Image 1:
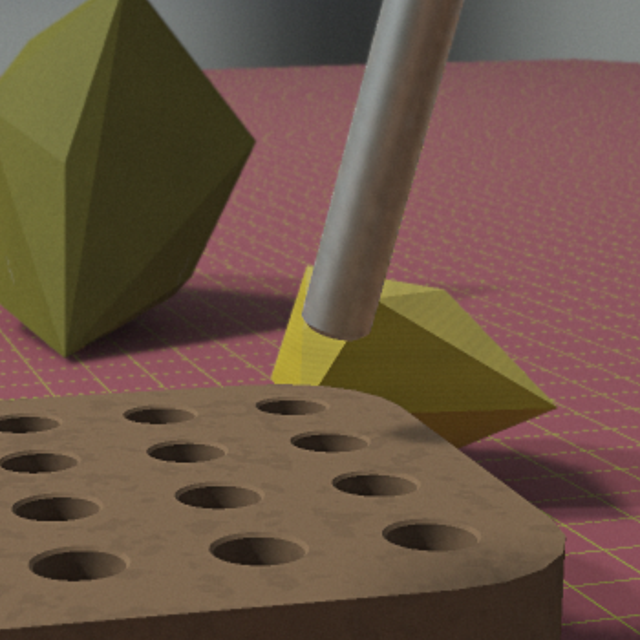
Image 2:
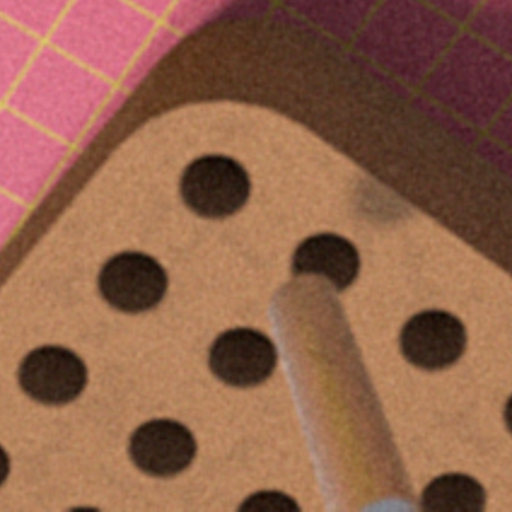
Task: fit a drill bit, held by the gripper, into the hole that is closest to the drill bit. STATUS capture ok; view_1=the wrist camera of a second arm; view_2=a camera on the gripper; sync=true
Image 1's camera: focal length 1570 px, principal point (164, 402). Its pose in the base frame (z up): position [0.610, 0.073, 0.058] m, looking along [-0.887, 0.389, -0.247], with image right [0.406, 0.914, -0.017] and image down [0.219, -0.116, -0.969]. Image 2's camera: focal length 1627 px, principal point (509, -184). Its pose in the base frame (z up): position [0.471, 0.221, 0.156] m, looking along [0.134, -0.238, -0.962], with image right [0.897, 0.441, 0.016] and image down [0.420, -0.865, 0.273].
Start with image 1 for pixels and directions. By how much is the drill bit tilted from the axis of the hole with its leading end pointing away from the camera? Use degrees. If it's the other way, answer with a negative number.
10

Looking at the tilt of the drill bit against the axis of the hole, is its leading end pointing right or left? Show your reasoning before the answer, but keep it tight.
Leading end at (334, 328)
20 mm back along its center line: (393, 111)
If it were straight, that would be at (336, 99)
The difference has a component of 56.2 px right
At about 11.94 px/mm, that's 56.2 / 11.94 = 4.7 mm
Its back end leans asin(4.7 / 20) = 14° that way, so its leading end points left
So: Left

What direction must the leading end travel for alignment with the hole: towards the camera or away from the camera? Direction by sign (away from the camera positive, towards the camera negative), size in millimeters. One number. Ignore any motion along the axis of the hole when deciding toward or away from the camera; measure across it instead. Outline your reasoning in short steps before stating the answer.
Image 1: leading end at (334, 328), hole at (330, 441)
Image 2: leading end at (302, 301), hole at (326, 264)
Let g be the gap along the axis, d the offset away from image 1's camera, and s the offset to the right in image 1
s ≈ 0.2 mm
In image 1 it looks 10.0 mm out along the axis: 0.96 g + 0.27 d = 10.0
In image 2 it looks 3.4 mm out along the axis: 0.52 g - 0.61 d - 0.59 s = 3.4
Solving: g = 9.7 mm, d = 2.5 mm
So: -2.5
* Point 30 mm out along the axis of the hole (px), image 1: (333, 97)
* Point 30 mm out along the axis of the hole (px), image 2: (290, 476)
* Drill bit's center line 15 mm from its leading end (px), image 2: (337, 403)
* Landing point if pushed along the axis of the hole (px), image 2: (313, 244)
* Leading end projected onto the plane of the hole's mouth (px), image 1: (333, 433)
